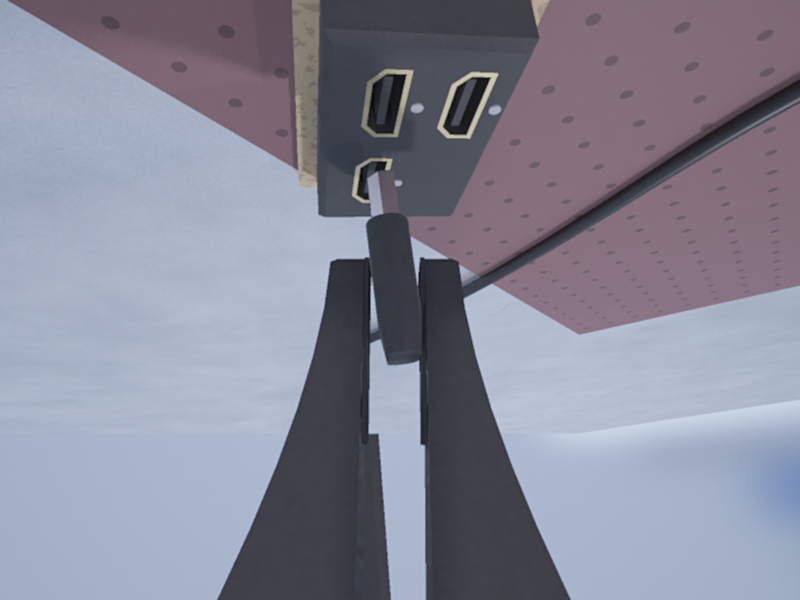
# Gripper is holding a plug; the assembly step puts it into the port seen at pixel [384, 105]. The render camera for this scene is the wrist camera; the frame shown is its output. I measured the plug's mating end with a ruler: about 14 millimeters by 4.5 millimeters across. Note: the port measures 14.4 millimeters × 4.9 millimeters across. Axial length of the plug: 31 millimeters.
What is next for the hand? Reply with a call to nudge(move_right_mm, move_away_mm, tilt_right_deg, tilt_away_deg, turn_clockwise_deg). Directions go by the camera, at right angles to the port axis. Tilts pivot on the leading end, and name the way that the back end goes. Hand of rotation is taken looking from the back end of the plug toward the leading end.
nudge(1.9, -15.4, -2, -5, 9)
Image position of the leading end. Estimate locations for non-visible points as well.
[380, 188]
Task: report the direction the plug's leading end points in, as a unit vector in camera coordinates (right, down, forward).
[-0.13, -0.96, 0.25]
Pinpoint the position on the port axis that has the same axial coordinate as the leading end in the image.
[387, 136]
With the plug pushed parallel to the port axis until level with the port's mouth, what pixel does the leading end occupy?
[378, 161]
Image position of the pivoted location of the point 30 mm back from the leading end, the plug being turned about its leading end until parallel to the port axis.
[395, 348]
